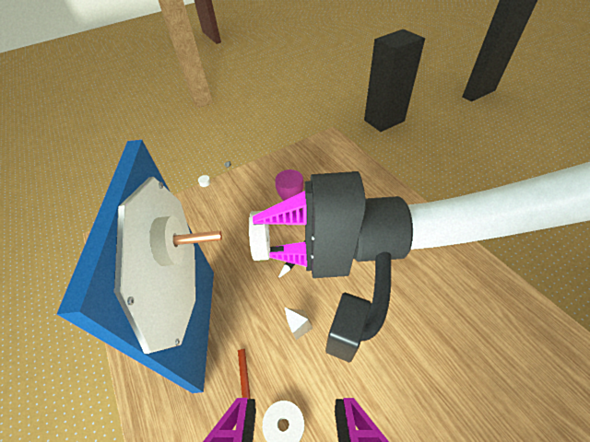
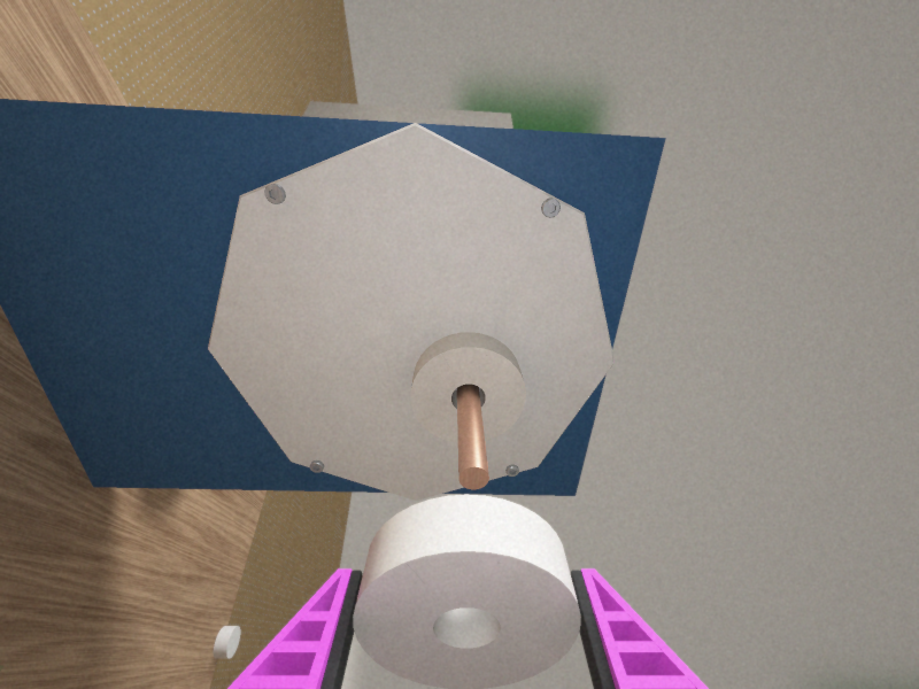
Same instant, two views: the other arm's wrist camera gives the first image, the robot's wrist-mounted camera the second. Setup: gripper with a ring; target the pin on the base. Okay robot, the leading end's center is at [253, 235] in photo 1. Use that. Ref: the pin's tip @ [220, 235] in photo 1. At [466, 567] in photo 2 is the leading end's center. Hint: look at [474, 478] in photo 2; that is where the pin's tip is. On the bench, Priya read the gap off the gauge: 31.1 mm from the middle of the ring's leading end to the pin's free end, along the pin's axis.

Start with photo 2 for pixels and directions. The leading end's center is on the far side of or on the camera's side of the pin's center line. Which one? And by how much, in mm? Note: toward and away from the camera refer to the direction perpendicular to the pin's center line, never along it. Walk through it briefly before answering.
Photo 2: leading end at [466, 567], pin at [474, 478]
Photo 1: leading end at [253, 235], pin at [220, 235]
Let g be the gap along the axis, d the offset away from photo 2's camera, and s the offset to the right in photo 2
s ≈ -3.5 mm
In photo 2 it looks 20.4 mm out along the axis: 0.71 g + 0.7 d + 0.01 s = 20.4
In photo 1 it looks 3.8 mm across the axis (down is positive): -0.84 d - 0.54 s = 3.8
Solving: g = 31.0 mm, d = -2.3 mm
=> Camera's side, 2.3 mm

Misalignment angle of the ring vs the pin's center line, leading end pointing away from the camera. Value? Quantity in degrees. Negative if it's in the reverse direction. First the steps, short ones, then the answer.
If it were straight, the ring would be seen about 56° from end-on
It's seen about 54° from end-on
Its rear end leans 56 - 54 = 2° towards the camera, so its leading end points away from the camera
=> 2

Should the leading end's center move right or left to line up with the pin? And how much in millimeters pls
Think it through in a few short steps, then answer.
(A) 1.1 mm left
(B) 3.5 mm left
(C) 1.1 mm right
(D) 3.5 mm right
Leading end at [466, 567], pin at [474, 478]
Gap along the axis ≈ 31.1 mm
Pushed straight on, it lands at [462, 473]
Its miss has a component of 11.0 px left
Scale that way ≈ 3.18 px/mm
Offset = 11.0 / 3.18 = 3.5 mm
=> D

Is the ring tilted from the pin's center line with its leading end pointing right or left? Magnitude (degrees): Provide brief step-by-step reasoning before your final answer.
Leading end at [466, 567]
10 mm back along its center line: [466, 608]
If it were straight, that would be at [467, 609]
The difference has a component of 1.0 px left
At about 4.52 px/mm, that's 1.0 / 4.52 = 0.2 mm
Its rear end leans asin(0.2 / 10) = 1° that way, so its leading end points right
=> Right, 1°

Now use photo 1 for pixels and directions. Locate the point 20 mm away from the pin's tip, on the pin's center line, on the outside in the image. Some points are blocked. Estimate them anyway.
[241, 233]

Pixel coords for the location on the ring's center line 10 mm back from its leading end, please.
[263, 235]

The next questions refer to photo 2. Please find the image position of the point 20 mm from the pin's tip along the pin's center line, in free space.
[477, 533]

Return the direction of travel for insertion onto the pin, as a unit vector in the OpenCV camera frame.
[-0.02, -0.46, 0.89]

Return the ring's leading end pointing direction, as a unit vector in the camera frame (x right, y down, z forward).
[0.00, -0.43, 0.90]

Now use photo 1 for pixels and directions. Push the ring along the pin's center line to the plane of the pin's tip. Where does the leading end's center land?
[221, 239]

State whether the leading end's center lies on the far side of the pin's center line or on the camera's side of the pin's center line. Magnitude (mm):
Far side, 1.7 mm

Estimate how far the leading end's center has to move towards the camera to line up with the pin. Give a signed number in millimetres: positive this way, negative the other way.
1.7
